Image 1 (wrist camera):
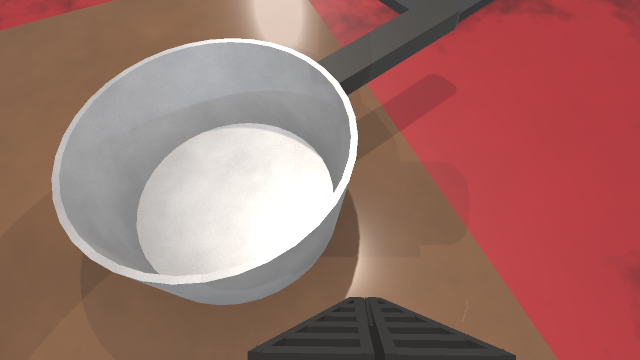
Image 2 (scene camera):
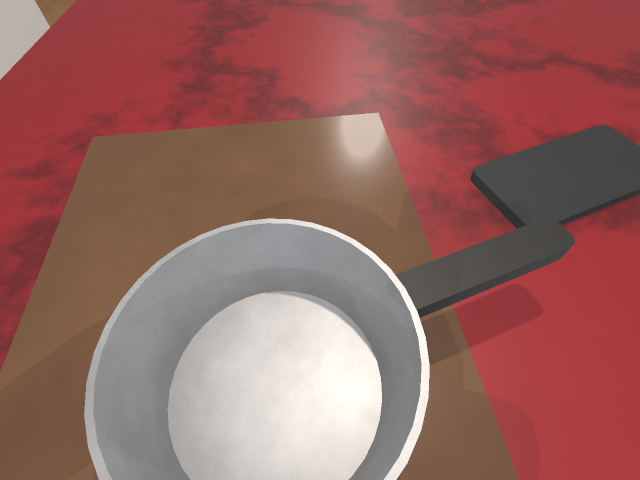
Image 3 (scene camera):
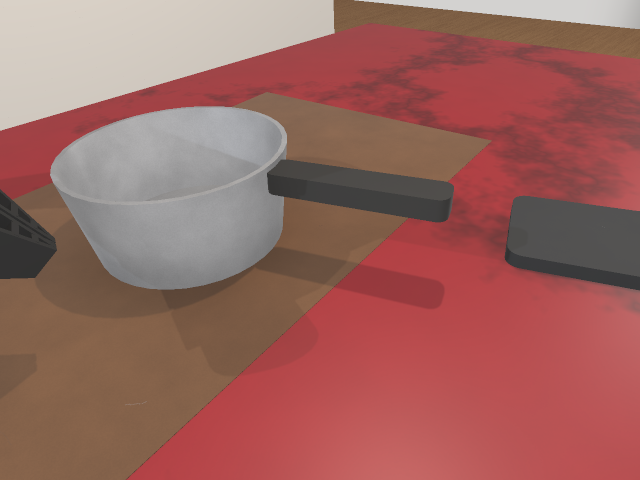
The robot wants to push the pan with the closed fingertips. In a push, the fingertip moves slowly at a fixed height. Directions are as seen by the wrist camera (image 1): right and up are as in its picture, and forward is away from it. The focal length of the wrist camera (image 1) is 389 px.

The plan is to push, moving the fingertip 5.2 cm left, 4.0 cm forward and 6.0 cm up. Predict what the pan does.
It slides along with almost no turn.

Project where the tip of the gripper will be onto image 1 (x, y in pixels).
[252, 171]

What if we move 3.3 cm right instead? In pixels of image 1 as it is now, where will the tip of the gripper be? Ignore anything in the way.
[446, 318]
